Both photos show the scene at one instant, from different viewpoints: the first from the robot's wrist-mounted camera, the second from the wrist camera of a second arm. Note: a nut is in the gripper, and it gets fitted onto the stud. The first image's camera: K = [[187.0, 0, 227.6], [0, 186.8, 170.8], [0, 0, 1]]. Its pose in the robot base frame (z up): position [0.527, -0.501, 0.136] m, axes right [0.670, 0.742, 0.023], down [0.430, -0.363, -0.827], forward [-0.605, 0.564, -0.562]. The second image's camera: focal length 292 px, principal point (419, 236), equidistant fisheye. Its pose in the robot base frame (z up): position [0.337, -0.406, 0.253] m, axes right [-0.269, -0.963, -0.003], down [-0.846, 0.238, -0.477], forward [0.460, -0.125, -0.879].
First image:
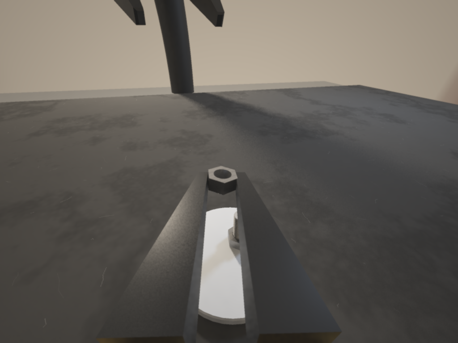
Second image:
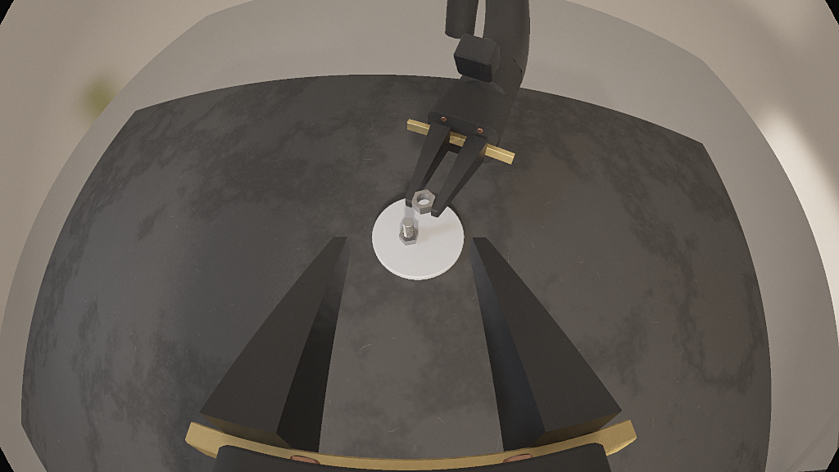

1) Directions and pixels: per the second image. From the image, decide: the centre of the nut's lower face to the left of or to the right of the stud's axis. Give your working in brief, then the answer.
Leading end at (424, 205), stud at (407, 221)
Gap along the axis ≈ 29.3 mm
Pushed straight on, it lands at (424, 224)
Its miss has a component of 16.1 px to the right
Scale that way ≈ 1.16 px/mm
Offset = 16.1 / 1.16 = 13.9 mm
So: Right
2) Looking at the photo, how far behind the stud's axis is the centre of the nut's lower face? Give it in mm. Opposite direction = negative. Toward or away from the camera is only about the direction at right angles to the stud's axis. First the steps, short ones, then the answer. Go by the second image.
The second image: leading end at (424, 205), stud at (407, 221)
The first image: leading end at (221, 185), stud at (240, 215)
Let g be the gap along the axis, d the offset away from the second image's camera, and s the offset to the right in the second image
s ≈ 13.9 mm
In the second image it looks 12.1 mm out along the axis: 0.52 g + 0.85 d - 0.05 s = 12.1
In the first image it looks 15.8 mm out along the axis: 0.68 g - 0.6 d - 0.42 s = 15.8
Solving: g = 29.3 mm, d = -2.9 mm
So: -2.9
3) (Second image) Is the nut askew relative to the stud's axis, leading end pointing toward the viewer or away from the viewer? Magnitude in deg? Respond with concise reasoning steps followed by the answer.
Leading end at (424, 205)
10 mm back along its center line: (423, 197)
If it were straight, that would be at (424, 197)
The difference has a component of 0.2 px toward the viewer
At about 1.08 px/mm, that's 0.2 / 1.08 = 0.2 mm
Its back end leans asin(0.2 / 10) = 1° that way, so its leading end points away from the viewer
So: Away, 1°
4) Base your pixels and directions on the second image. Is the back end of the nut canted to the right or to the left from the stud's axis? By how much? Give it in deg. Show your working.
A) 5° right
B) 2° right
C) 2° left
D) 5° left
Leading end at (424, 205)
10 mm back along its center line: (423, 197)
If it were straight, that would be at (424, 197)
The difference has a component of 1.2 px to the left
At about 1.34 px/mm, that's 1.2 / 1.34 = 0.9 mm
Its back end leans asin(0.9 / 10) = 5° that way, so its leading end points to the right
So: D
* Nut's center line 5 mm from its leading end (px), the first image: (222, 178)
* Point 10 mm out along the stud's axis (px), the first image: (241, 204)
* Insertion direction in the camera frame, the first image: [-0.02, 0.83, 0.56]
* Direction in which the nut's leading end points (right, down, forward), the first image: [-0.10, 0.85, 0.51]
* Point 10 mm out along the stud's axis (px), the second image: (407, 215)
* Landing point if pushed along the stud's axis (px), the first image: (221, 219)
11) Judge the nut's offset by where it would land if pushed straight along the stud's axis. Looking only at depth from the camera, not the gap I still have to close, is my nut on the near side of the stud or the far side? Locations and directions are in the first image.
It's on the near side.
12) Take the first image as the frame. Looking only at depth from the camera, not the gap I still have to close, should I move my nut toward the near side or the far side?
Toward the far side.
